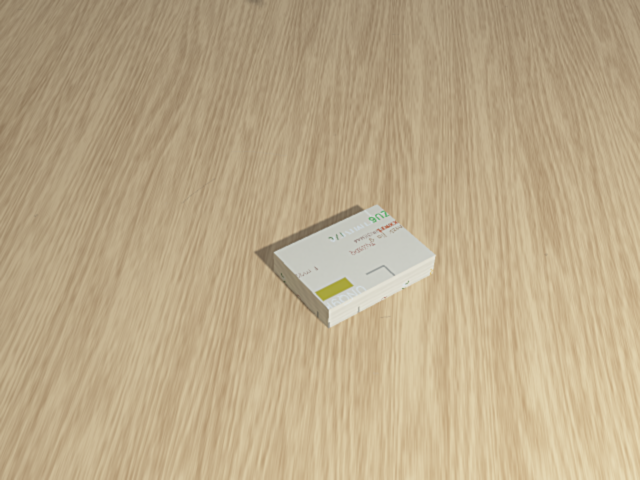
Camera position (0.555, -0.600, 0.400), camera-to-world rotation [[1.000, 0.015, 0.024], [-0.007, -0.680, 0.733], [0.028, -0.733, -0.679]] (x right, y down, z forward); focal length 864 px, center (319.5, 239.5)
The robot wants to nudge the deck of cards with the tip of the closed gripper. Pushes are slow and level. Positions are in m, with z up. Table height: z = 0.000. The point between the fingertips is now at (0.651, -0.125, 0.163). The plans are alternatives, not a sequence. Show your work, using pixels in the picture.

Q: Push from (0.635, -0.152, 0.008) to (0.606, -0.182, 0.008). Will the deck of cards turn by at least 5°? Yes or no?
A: Center of mass: (354, 263)
Path: (415, 217) to (376, 246)
Looking along the push, its line passes 0.001 m left of the center of mass.
That leaves almost no lever to turn it.
Answer: No

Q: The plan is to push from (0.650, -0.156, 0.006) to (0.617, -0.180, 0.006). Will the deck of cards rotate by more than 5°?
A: Center of mass: (354, 263)
Path: (438, 223) to (391, 246)
The line of the push goes through the center of mass.
That leaves almost no lever to turn it.
Answer: No.

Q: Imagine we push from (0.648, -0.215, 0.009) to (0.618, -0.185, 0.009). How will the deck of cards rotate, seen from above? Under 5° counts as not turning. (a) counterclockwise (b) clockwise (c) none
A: Center of mass: (354, 263)
Path: (445, 282) to (394, 249)
Looking along the push, its line passes 0.028 m right of the center of mass.
Pushing on the right turns it counterclockwise.
Answer: a
